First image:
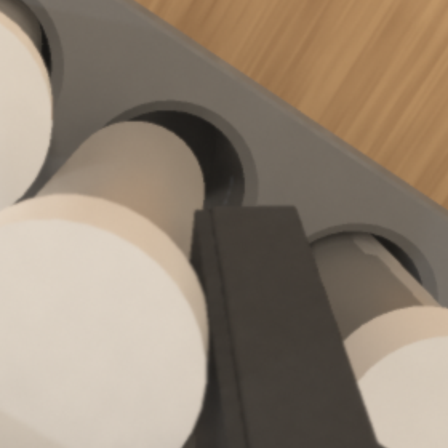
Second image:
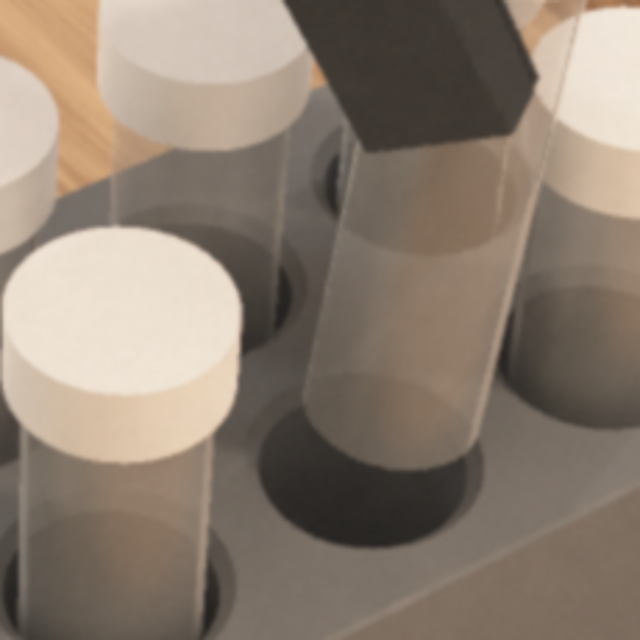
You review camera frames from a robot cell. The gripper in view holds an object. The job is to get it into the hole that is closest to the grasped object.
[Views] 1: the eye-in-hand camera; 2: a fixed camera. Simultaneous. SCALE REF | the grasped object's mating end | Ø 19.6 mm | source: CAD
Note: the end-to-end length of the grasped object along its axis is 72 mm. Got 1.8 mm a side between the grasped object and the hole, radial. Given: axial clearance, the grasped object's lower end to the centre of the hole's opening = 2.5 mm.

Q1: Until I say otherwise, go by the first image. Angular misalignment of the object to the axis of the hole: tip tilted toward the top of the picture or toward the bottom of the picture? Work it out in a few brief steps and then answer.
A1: Tip at (134, 189)
50 mm back along its center line: (88, 288)
If it were straight, that would be at (169, 316)
The difference has a component of 25.4 px toward the top of the picture
At about 9.72 px/mm, that's 25.4 / 9.72 = 2.6 mm
Its back end leans asin(2.6 / 50) = 3° that way, so its tip points toward the bottom of the picture
Answer: Down
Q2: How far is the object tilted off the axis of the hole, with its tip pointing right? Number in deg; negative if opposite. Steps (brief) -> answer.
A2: Tip at (134, 189)
50 mm back along its center line: (88, 288)
If it were straight, that would be at (169, 316)
The difference has a component of 80.9 px left
At about 10.34 px/mm, that's 80.9 / 10.34 = 7.8 mm
Its back end leans asin(7.8 / 50) = 9° that way, so its tip points right
Answer: 9
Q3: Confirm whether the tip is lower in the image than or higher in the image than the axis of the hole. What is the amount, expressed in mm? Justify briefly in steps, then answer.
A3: Tip at (134, 189), hole at (166, 192)
Gap along the axis ≈ 2.5 mm
Pushed straight in, it lands at (133, 185)
Its miss has a component of 7.0 px toward the top of the picture
Scale that way ≈ 6.8 px/mm
Offset = 7.0 / 6.8 = 1.0 mm
Answer: 1.0 mm higher
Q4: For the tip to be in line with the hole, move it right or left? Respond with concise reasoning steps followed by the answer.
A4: Tip at (134, 189), hole at (166, 192)
Gap along the axis ≈ 2.5 mm
Pushed straight in, it lands at (133, 185)
Its miss has a component of 33.1 px left
Scale that way ≈ 6.97 px/mm
Offset = 33.1 / 6.97 = 4.7 mm
Answer: Right
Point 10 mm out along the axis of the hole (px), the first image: (173, 210)
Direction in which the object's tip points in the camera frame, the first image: [0.15, -0.27, 0.95]
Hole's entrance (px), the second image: (363, 459)
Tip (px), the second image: (389, 417)
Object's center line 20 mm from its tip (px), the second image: (422, 273)
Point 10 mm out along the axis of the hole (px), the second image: (370, 395)
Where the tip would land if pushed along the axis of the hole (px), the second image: (387, 433)
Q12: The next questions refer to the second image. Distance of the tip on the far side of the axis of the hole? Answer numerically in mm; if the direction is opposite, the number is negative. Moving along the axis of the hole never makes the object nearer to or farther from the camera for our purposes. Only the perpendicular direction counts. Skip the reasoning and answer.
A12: 4.3
